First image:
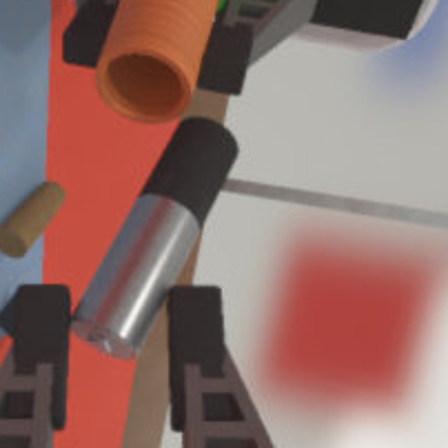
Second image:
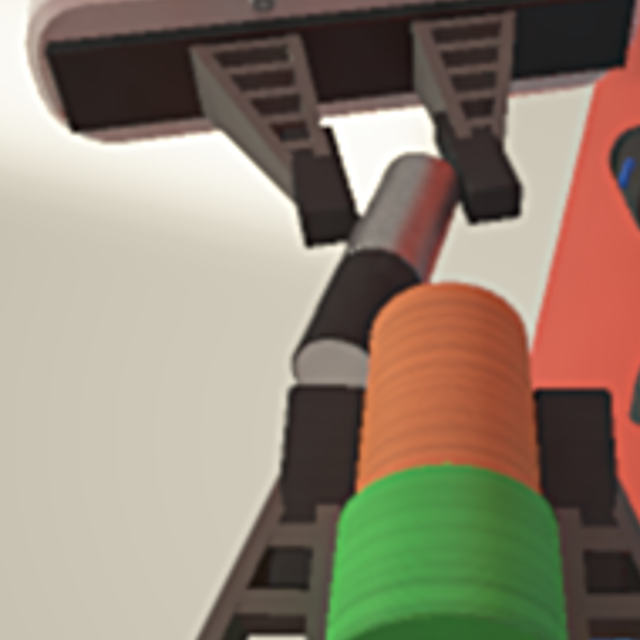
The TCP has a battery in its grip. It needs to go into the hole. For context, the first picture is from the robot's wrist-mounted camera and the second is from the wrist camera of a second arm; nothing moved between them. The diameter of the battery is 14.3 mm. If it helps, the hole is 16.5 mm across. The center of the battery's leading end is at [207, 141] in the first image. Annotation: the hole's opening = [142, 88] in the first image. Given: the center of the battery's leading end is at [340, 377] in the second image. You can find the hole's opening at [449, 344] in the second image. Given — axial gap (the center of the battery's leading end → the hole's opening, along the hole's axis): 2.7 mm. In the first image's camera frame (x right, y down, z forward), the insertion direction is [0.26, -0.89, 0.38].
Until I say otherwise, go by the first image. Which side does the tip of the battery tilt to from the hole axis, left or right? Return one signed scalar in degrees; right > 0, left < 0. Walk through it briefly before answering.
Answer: Tip at [207, 141]
50 mm back along its center line: [101, 341]
If it were straight, that would be at [152, 357]
The difference has a component of 53.2 px left
At about 5.52 px/mm, that's 53.2 / 5.52 = 9.6 mm
Its back end leans asin(9.6 / 50) = 11° that way, so its tip points right
=> 11

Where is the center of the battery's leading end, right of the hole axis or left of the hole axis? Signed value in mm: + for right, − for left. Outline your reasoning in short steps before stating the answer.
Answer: Tip at [207, 141], hole at [142, 88]
Gap along the axis ≈ 2.7 mm
Pushed straight in, it lands at [210, 131]
Its miss has a component of 76.9 px right
Scale that way ≈ 4.83 px/mm
Offset = 76.9 / 4.83 = 15.9 mm
=> 15.9

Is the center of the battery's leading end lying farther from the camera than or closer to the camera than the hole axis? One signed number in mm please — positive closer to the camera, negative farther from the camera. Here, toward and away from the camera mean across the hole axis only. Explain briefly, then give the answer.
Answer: The first image: tip at [207, 141], hole at [142, 88]
The second image: tip at [340, 377], hole at [449, 344]
Let g be the gap along the axis, d the offset away from the first image's camera, and s the offset to the right in the first image
s ≈ 15.9 mm
In the first image it looks 5.6 mm out along the axis: 0.73 g + 0.68 d - 0.06 s = 5.6
In the second image it looks -4.6 mm out along the axis: 0.66 g - 0.75 d - 0.09 s = -4.6
Solving: g = 2.8 mm, d = 6.7 mm
=> -6.7

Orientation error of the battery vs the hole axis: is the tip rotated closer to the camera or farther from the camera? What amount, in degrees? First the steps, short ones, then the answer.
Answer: If it were straight, the battery would be seen about 50° from end-on
It's seen about 52° from end-on
Its back end leans 52 - 50 = 2° farther from the camera, so its tip points closer to the camera
=> Closer, 2 degrees

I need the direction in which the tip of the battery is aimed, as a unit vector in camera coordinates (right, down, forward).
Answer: [0.44, -0.83, 0.34]

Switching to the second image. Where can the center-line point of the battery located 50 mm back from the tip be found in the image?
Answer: [421, 187]

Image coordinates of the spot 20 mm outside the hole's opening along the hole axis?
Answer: [450, 252]

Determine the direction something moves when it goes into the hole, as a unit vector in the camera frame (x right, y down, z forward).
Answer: [-0.02, 0.73, -0.69]

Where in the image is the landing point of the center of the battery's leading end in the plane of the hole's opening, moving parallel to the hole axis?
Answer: [338, 390]
